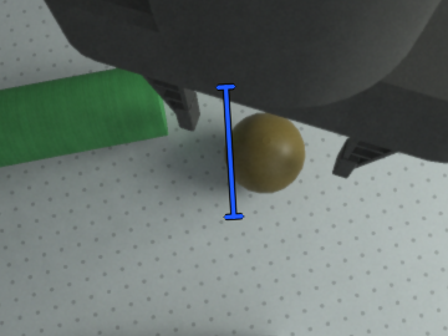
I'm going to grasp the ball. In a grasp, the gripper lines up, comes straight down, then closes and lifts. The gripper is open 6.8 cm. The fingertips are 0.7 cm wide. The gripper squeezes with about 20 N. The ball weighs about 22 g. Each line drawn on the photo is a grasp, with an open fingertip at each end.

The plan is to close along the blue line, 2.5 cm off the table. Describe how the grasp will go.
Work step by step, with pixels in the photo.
Open fingertips: (225, 87) and (233, 216)
Way in: clear.
The fingers overlap it by 1.0 cm from their tips.
They meet a corner or a slope.
That's too steep for friction to hold.
Answer: It slips out as the fingers close.
